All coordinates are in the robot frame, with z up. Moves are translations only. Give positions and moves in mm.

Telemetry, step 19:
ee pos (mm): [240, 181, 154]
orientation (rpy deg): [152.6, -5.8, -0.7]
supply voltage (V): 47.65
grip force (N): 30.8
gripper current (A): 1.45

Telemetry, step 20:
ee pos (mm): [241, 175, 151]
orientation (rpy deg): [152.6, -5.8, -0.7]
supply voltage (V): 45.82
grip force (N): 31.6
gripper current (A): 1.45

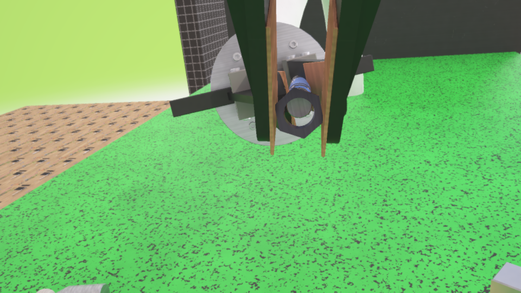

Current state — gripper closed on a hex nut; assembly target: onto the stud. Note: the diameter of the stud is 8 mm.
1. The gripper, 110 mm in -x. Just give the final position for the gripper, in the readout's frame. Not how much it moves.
[131, 175, 151]
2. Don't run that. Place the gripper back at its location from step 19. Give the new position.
[240, 181, 154]
